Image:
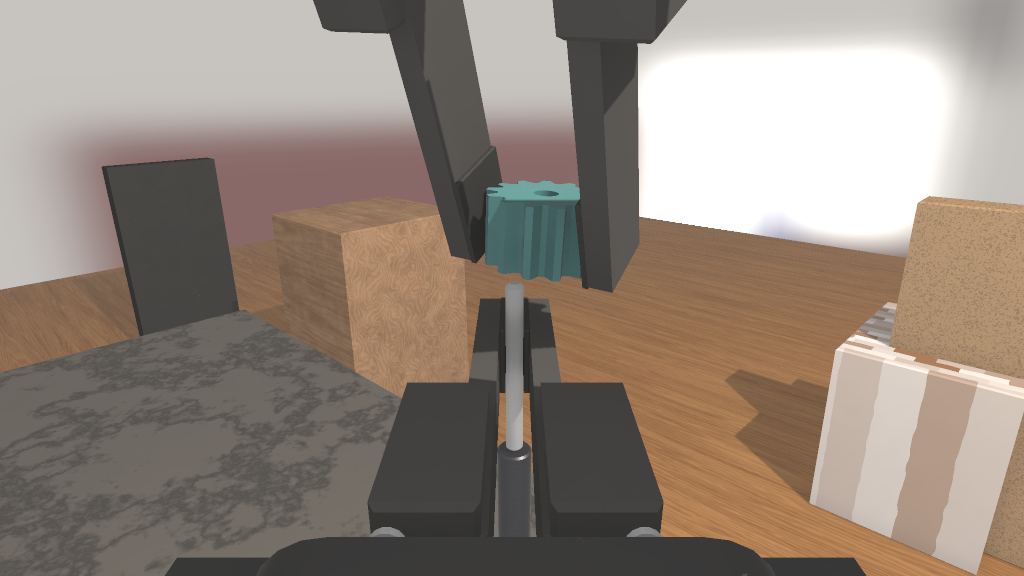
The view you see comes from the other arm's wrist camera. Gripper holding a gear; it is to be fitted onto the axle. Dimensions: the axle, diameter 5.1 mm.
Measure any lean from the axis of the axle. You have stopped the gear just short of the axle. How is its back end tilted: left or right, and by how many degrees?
Right, 2.4°
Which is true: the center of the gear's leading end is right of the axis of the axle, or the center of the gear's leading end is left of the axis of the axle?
right
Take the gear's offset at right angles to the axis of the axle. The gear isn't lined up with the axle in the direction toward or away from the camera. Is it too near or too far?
Too near
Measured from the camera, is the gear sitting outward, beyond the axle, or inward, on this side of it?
Inward
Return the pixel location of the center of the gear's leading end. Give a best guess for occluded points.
[542, 260]
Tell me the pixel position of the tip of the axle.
[514, 282]
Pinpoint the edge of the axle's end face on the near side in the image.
[514, 284]
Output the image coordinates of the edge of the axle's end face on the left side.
[509, 282]
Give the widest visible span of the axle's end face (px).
10 px
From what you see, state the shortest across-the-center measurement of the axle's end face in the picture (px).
4 px
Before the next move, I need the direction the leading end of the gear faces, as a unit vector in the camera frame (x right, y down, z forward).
[-0.04, 0.93, 0.37]
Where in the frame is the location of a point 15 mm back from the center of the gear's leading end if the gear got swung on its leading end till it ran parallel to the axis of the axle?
[543, 201]
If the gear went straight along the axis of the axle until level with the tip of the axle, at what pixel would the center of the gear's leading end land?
[541, 295]
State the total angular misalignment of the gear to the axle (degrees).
2.7 degrees
